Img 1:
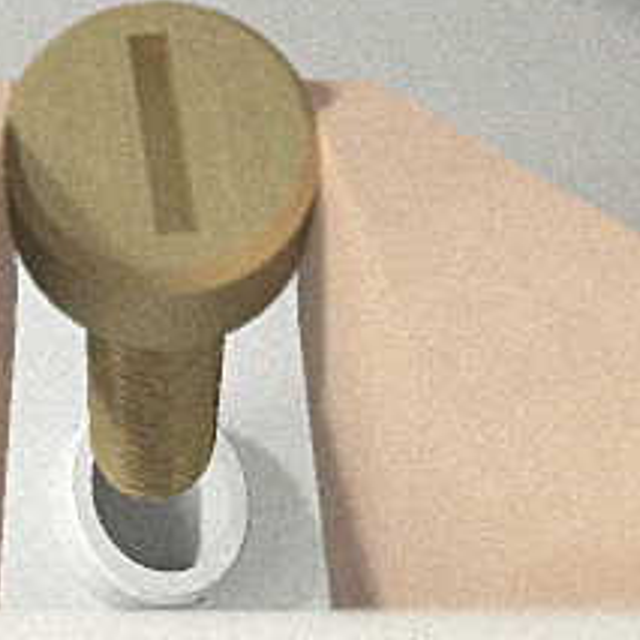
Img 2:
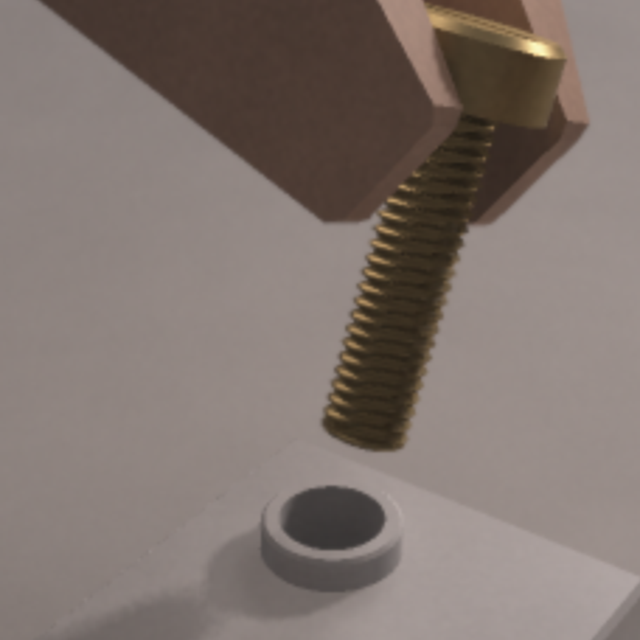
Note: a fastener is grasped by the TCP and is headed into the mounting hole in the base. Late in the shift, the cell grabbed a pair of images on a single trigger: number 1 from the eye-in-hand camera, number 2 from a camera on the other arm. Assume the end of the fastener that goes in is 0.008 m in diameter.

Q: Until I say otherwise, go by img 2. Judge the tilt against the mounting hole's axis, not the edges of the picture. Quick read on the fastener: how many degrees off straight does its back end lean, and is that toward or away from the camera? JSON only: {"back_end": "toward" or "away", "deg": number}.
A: {"back_end": "away", "deg": 14.4}
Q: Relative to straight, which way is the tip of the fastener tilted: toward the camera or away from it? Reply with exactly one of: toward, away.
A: toward
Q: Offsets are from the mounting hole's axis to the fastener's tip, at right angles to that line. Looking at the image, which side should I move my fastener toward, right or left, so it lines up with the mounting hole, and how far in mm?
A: Left, 2.6 mm
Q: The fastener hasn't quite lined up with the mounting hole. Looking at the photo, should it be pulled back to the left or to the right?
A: It should be pulled back to the left.
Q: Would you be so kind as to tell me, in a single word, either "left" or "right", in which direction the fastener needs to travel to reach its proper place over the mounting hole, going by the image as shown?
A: left
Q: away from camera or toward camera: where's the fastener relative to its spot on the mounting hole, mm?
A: away from camera, 2.2 mm
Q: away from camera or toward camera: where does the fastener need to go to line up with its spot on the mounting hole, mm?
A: toward camera, 2.2 mm
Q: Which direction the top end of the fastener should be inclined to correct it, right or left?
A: It should be inclined to the left.
